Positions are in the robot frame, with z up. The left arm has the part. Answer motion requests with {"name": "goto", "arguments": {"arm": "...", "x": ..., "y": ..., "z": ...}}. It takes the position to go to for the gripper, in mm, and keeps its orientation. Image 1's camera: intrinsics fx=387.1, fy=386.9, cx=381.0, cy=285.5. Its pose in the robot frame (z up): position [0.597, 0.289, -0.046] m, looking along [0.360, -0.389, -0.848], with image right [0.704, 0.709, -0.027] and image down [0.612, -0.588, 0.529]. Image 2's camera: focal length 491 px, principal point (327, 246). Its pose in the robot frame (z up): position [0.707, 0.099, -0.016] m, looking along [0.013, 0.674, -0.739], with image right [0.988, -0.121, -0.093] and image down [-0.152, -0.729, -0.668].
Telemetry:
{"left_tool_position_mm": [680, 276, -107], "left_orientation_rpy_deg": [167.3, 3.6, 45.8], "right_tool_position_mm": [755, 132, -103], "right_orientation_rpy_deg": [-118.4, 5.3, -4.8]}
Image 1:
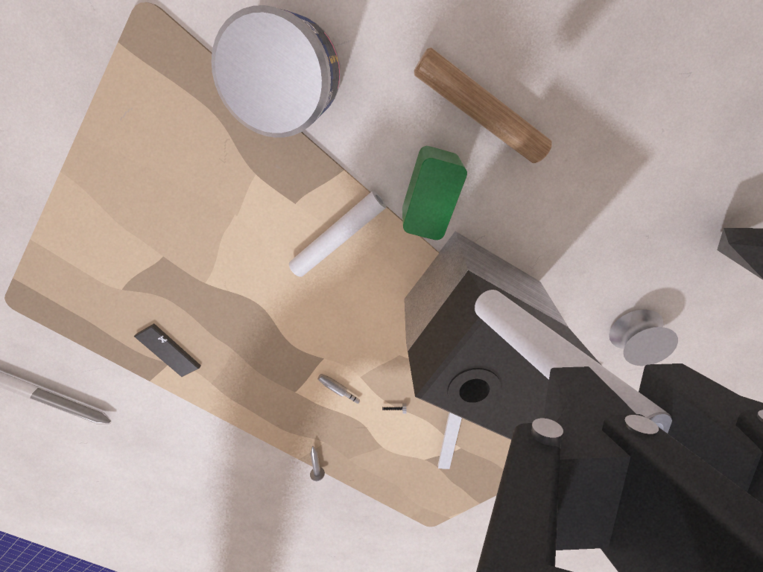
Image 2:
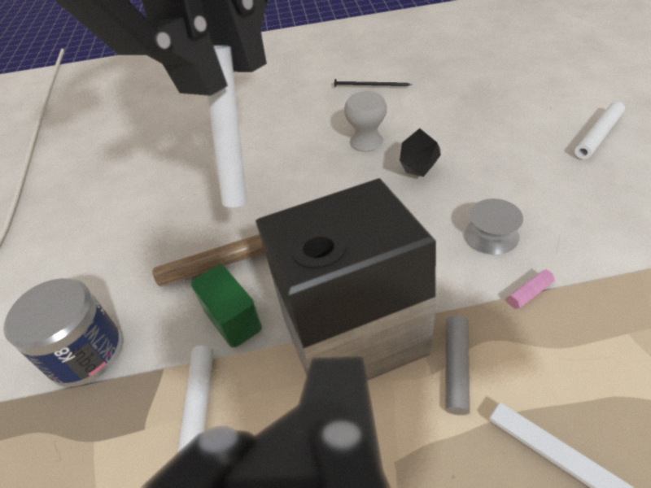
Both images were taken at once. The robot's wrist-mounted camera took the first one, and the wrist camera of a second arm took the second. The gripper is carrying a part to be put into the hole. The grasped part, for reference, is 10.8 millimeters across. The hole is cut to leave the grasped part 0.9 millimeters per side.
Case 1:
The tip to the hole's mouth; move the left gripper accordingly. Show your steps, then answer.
Now at [680, 276, -107]
Move by [33, -31, -3]
x: 680 + 33 = 713
y: 276 - 31 = 245
z: -107 - 3 = -110
Final answer: {"name": "goto", "arguments": {"arm": "left", "x": 713, "y": 245, "z": -110}}

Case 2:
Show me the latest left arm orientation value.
[167.3, 3.6, 45.8]

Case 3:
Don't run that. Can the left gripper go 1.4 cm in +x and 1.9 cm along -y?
{"name": "goto", "arguments": {"arm": "left", "x": 694, "y": 257, "z": -107}}
